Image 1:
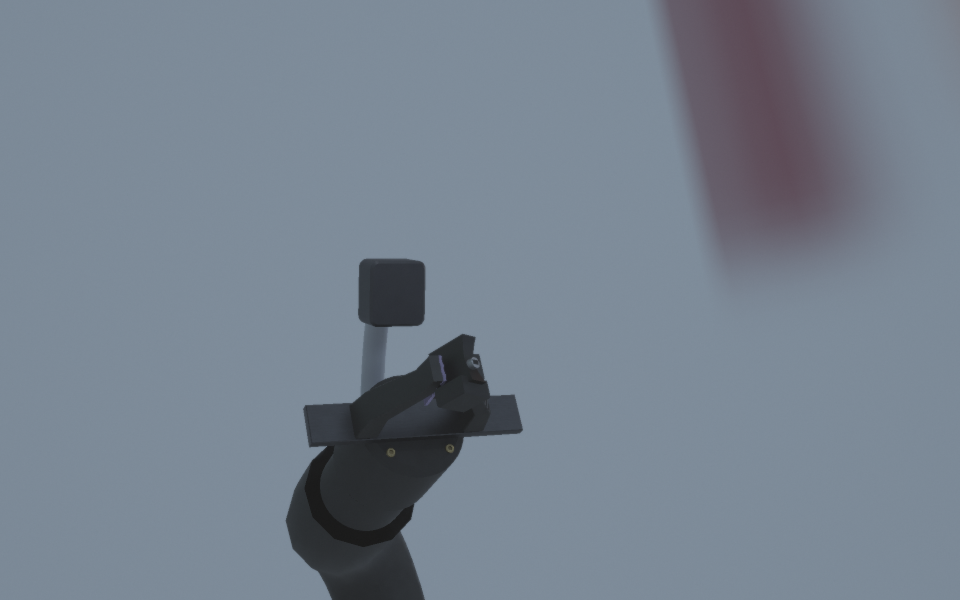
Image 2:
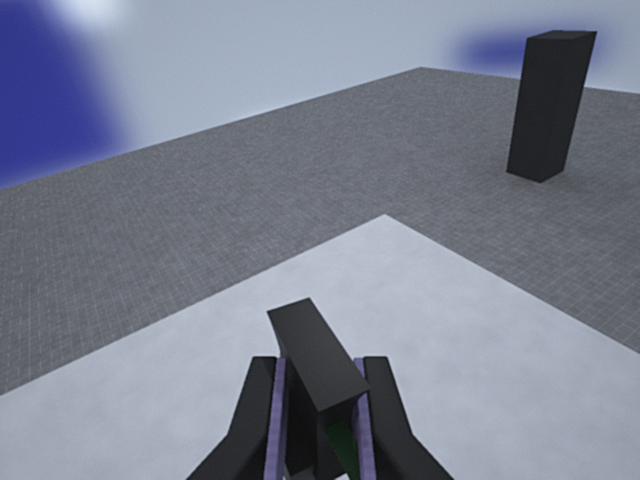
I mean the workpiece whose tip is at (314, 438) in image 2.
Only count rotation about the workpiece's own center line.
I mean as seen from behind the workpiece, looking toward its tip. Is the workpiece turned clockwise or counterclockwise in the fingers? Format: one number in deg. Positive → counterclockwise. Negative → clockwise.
26
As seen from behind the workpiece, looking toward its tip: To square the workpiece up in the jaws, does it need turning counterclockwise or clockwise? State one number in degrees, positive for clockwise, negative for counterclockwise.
26
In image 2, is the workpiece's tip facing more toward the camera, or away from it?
away
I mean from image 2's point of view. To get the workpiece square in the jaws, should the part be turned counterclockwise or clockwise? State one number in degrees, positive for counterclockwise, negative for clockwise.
-26
